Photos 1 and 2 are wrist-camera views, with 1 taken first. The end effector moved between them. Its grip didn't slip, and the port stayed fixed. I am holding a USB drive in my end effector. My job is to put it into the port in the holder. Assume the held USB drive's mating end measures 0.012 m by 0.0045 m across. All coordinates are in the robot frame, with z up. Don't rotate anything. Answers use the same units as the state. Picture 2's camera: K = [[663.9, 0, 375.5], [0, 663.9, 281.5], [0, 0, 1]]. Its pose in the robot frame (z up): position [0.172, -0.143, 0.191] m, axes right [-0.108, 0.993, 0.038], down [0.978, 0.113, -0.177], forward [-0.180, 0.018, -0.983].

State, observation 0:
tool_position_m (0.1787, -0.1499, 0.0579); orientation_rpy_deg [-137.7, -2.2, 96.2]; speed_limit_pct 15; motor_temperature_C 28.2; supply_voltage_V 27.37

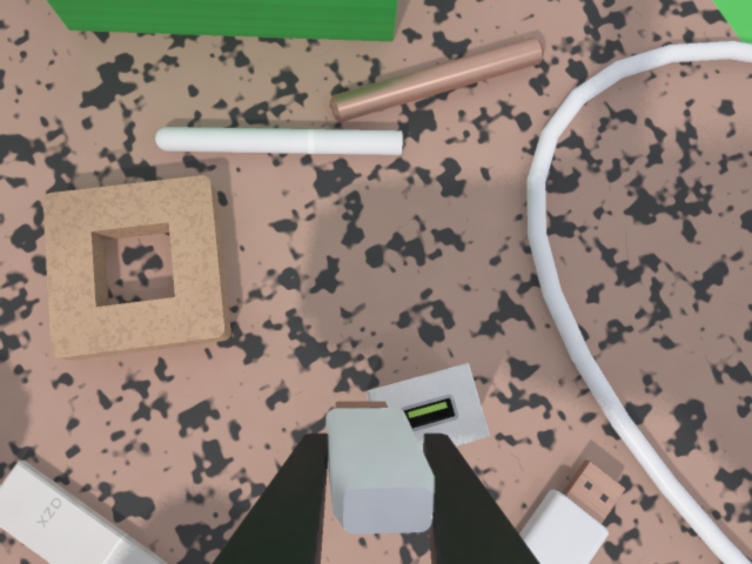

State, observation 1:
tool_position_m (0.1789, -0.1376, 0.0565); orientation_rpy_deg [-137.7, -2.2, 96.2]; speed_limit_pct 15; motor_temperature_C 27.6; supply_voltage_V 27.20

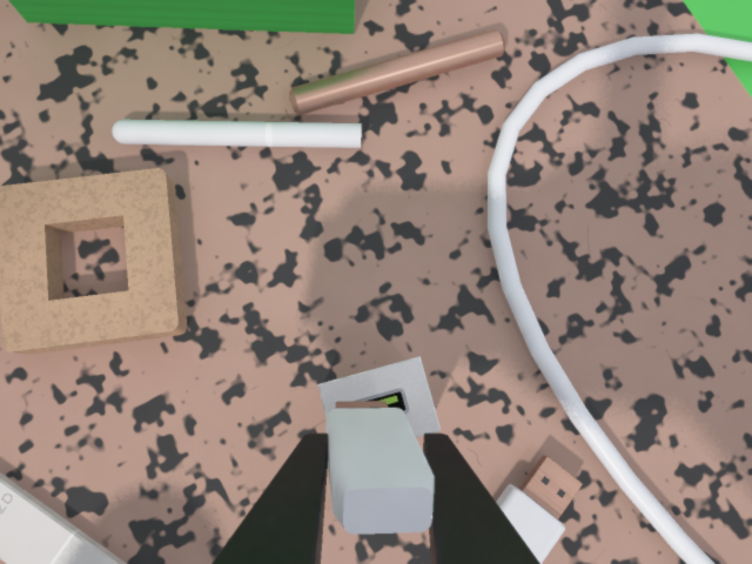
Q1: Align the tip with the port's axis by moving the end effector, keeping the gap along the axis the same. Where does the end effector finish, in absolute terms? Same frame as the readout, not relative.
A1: (0.1778, -0.1331, 0.0565)
